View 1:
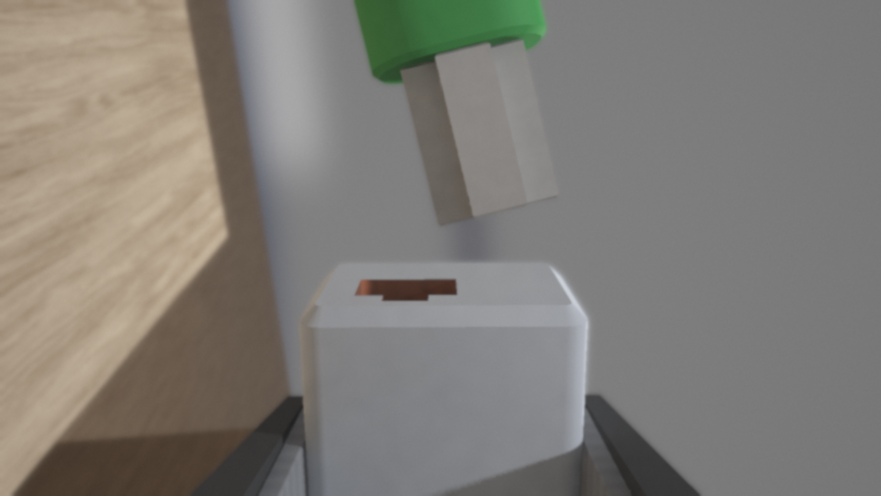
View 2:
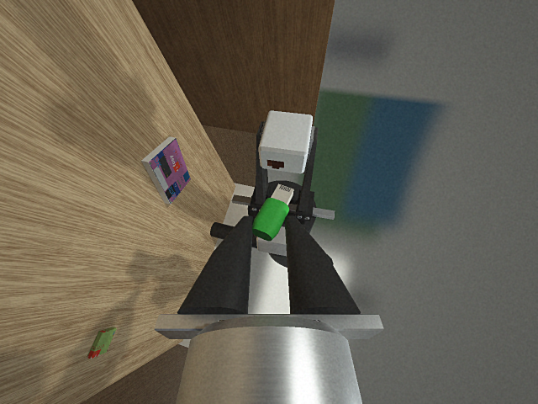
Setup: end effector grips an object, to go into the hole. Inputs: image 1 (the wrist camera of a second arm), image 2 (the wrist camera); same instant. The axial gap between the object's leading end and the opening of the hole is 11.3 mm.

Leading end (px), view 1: [496, 211]
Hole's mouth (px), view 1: [407, 287]
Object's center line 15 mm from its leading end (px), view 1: [459, 60]
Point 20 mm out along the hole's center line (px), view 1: [404, 116]
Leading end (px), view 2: [285, 189]
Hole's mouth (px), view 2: [275, 163]
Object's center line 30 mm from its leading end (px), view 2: [268, 222]
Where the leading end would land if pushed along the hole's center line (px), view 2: [288, 176]
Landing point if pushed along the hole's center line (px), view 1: [494, 321]

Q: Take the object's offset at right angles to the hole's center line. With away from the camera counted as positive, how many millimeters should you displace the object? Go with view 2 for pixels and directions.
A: -12 mm

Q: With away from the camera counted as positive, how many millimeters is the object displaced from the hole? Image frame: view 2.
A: 12 mm

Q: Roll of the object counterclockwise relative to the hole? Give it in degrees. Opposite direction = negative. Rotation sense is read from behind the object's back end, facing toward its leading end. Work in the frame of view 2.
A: 1

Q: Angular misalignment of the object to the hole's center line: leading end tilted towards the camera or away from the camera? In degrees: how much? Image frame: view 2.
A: Away, 8°

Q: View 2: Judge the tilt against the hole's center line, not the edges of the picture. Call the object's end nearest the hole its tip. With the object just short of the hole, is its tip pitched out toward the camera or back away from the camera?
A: Back away from the camera

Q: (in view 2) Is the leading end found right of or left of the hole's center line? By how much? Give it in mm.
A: Right, 11 mm

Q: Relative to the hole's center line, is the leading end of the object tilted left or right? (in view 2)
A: Right

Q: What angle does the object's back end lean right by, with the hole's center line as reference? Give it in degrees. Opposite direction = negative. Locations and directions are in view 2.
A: -14
